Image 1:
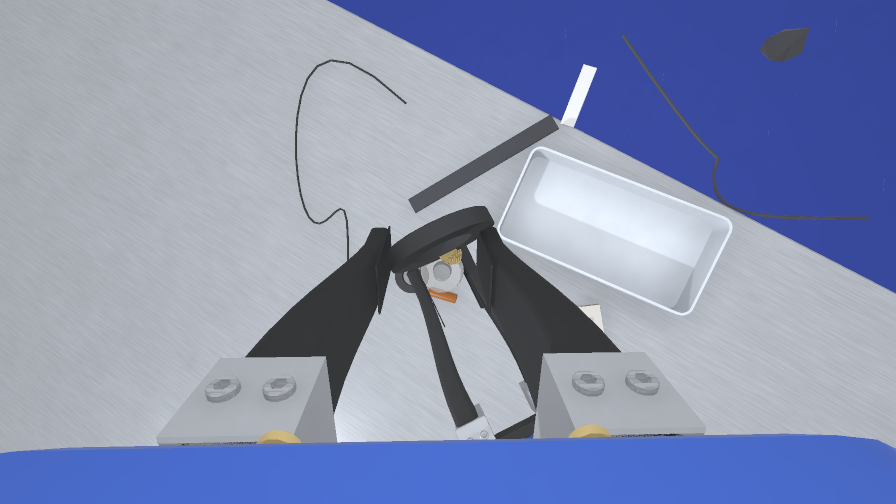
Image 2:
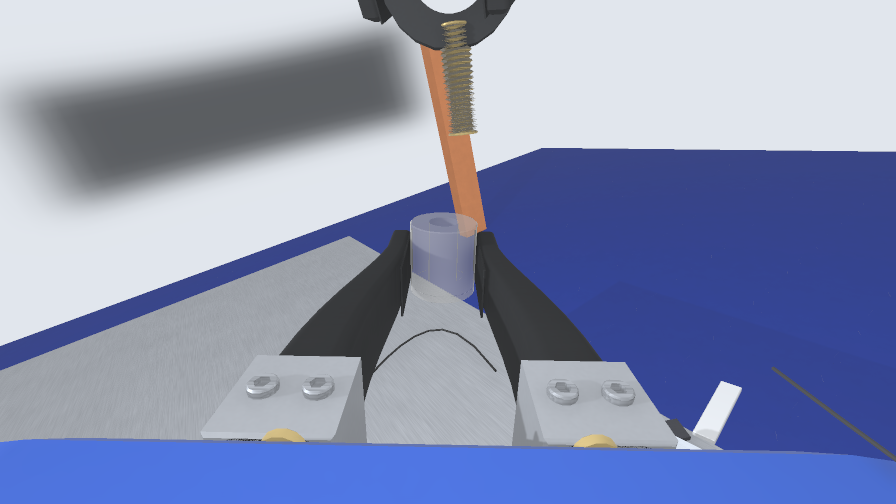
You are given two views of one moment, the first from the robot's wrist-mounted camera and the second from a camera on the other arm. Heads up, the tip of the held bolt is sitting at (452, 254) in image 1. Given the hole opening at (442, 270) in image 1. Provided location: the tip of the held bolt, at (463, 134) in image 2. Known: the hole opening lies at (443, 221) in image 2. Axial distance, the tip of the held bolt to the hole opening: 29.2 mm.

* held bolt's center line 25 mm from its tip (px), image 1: (446, 248)
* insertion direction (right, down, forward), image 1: [-0.02, 0.11, 0.99]
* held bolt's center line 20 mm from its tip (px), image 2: (457, 67)
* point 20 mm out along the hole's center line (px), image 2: (444, 163)
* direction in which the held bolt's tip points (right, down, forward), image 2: [0.11, 0.94, 0.33]
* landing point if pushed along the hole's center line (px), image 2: (460, 219)
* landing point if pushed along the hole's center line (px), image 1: (449, 260)
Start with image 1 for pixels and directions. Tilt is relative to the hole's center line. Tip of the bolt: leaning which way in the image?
Right
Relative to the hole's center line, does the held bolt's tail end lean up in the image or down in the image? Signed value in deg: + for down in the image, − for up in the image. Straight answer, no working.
0
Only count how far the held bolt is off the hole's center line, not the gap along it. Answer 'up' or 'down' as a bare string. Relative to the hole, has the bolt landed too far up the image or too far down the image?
up
